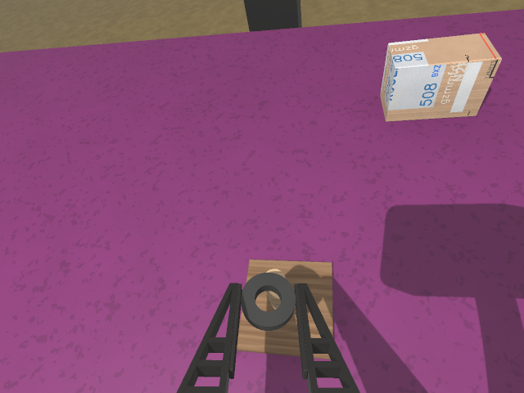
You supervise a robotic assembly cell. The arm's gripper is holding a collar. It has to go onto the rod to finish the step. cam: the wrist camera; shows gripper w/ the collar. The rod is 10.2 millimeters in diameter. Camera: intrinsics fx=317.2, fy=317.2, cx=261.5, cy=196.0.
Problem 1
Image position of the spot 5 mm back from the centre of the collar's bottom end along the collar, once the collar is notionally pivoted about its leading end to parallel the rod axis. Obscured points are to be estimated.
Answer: (266, 299)
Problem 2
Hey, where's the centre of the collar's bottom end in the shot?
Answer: (268, 303)
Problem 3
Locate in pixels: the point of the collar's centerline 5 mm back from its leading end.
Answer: (268, 299)
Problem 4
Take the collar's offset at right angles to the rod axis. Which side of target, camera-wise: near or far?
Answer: Near.
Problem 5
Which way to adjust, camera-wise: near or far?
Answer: Far.
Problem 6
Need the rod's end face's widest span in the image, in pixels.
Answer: 23
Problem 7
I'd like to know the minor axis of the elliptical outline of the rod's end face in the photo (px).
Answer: 21
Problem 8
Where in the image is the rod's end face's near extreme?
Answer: (277, 289)
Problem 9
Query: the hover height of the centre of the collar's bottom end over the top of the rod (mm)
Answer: 1.7
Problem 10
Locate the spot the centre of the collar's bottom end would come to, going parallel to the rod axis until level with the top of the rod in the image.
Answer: (268, 304)
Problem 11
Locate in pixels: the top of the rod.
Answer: (273, 279)
